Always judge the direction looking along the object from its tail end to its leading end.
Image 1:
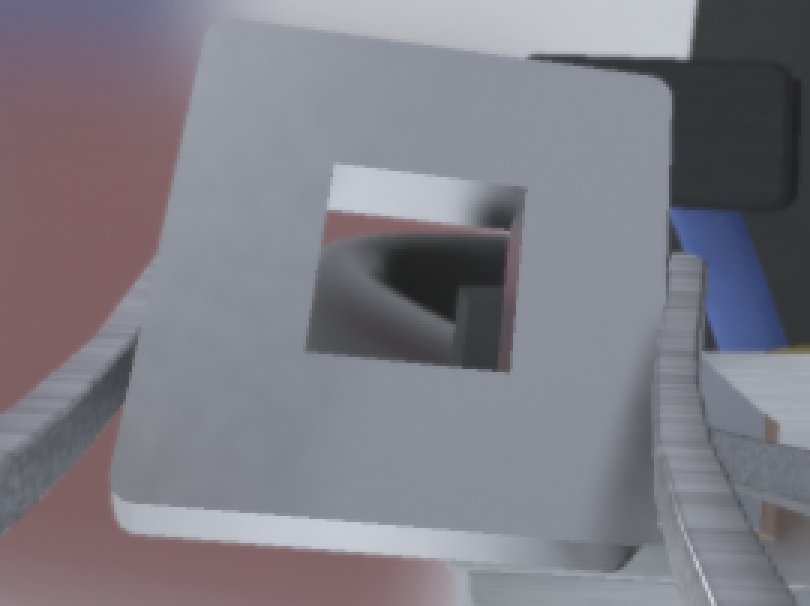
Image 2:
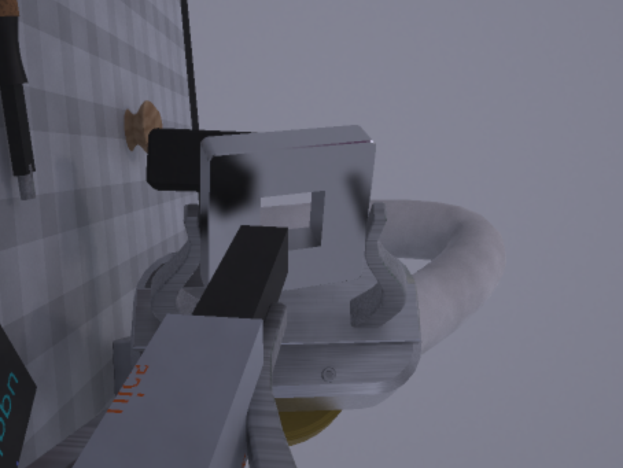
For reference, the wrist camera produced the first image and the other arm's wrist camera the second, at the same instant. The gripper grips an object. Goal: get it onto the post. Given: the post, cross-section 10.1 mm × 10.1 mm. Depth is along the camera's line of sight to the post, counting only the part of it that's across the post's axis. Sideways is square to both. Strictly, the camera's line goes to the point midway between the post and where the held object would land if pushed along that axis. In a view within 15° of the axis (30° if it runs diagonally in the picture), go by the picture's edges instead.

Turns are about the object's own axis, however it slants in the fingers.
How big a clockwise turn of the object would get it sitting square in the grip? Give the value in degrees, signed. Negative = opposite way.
2
